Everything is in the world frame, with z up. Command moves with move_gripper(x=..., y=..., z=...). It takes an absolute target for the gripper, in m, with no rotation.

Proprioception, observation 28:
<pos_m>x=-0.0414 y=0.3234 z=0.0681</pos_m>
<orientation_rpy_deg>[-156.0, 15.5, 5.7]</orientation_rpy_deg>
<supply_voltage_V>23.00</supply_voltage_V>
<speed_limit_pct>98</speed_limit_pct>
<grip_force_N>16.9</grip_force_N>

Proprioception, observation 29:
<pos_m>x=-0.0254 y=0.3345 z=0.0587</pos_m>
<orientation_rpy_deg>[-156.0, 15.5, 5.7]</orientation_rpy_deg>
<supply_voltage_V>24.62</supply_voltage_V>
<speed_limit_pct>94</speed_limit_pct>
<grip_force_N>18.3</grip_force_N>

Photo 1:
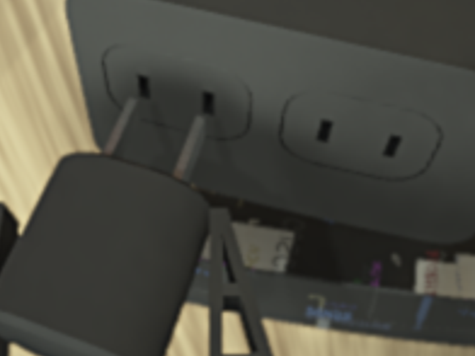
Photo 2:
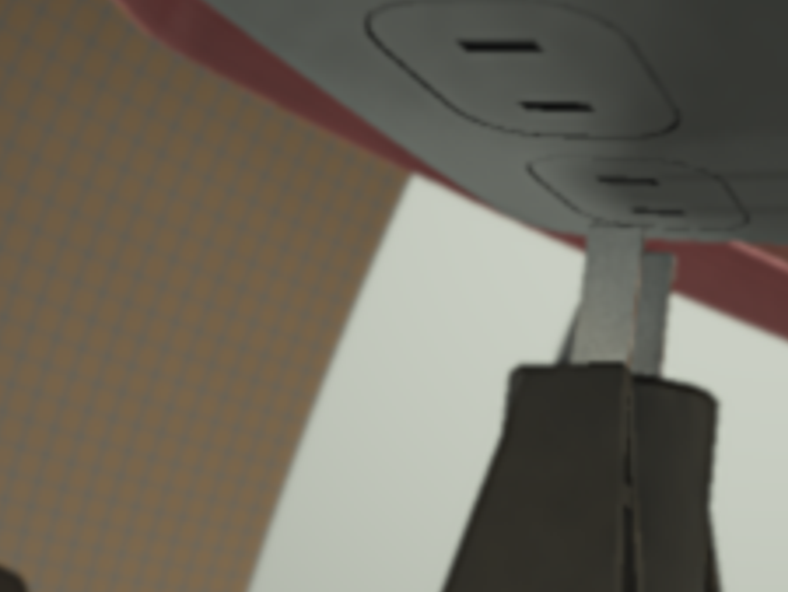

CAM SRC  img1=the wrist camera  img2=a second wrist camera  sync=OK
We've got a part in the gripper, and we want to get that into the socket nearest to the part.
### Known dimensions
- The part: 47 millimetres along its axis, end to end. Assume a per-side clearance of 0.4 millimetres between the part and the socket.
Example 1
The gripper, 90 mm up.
move_gripper(x=-0.0254, y=0.3345, z=0.1487)
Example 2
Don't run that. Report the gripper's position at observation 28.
x=-0.0414 y=0.3234 z=0.0681
